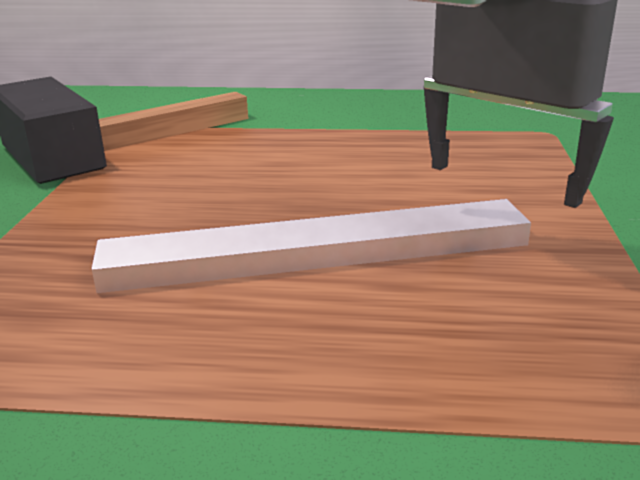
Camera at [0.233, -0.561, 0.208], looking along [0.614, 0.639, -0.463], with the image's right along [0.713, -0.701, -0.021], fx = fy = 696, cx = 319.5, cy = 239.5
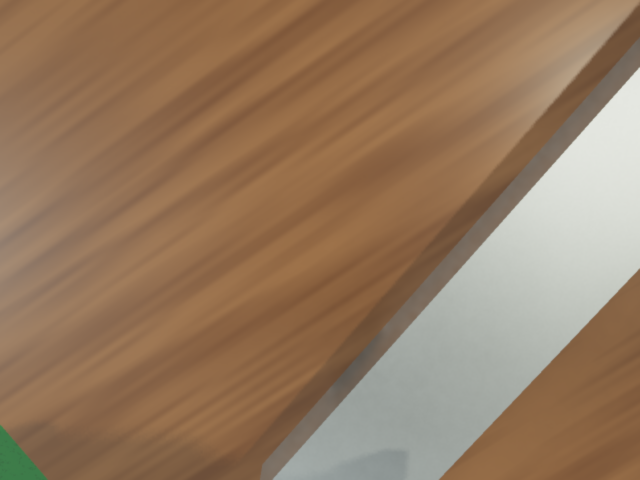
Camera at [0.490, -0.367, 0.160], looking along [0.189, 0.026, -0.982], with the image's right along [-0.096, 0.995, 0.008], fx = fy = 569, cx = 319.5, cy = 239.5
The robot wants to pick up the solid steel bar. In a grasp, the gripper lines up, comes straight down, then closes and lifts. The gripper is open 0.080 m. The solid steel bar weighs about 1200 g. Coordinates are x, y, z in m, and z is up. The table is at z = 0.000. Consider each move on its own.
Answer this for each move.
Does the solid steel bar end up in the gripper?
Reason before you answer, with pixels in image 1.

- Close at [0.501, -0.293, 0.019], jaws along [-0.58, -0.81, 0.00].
Open fingertips: [322, 200] and [345, 258]
Their height above the table: 0.019 m
Way in: clear.
Between the pads: nothing. They close 0.003 m short of it.
Answer: No

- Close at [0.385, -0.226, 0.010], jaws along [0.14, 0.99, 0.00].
Open fingertips: [82, 245] and [134, 300]
Their height above the table: 0.010 m
Way in: clear.
The fingers overlap it by 0.006 m from their tips.
They meet a corner or a slope.
That's too steep for friction to hold.
Answer: No
